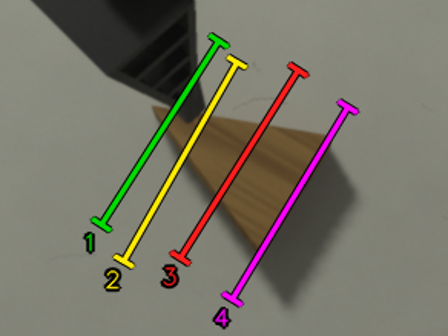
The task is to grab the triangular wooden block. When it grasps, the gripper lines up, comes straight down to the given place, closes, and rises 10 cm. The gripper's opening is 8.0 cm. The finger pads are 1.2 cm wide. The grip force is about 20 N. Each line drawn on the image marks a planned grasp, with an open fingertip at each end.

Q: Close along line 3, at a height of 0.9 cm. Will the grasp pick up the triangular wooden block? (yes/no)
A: yes
